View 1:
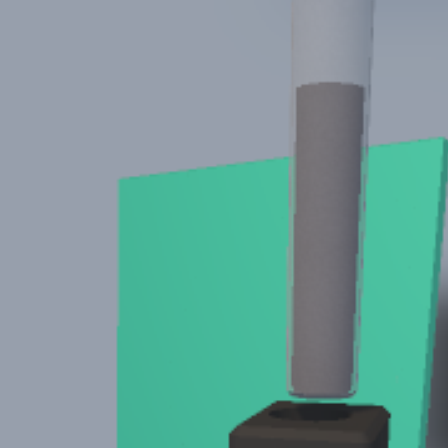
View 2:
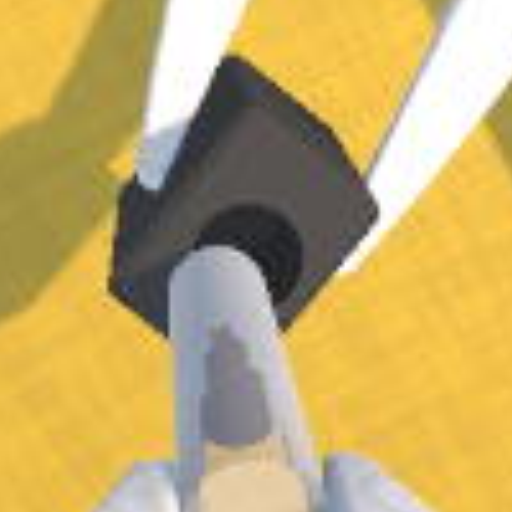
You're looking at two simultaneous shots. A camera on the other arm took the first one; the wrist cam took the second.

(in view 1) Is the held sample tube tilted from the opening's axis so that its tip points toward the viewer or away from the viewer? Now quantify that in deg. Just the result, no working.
away, 1 degree
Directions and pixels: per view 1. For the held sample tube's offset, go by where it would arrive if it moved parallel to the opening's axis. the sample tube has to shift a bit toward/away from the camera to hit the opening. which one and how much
toward, 6 mm
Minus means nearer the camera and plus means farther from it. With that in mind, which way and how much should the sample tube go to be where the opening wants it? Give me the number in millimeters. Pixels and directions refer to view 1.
-6 mm
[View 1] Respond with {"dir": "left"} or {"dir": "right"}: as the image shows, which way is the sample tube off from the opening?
{"dir": "right"}
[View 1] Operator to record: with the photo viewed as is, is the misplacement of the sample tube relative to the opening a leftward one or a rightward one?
Rightward
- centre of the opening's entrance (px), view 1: (310, 414)
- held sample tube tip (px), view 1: (321, 394)
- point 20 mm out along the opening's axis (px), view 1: (313, 305)
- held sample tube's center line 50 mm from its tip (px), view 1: (329, 110)
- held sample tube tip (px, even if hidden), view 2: (216, 292)
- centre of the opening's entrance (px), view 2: (247, 259)
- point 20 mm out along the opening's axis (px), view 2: (254, 292)
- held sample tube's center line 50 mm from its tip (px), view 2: (233, 391)
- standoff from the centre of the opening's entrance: 3 mm
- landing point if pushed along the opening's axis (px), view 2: (216, 287)
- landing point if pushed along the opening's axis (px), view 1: (320, 409)
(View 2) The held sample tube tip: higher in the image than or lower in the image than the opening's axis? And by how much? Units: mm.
lower, 4 mm
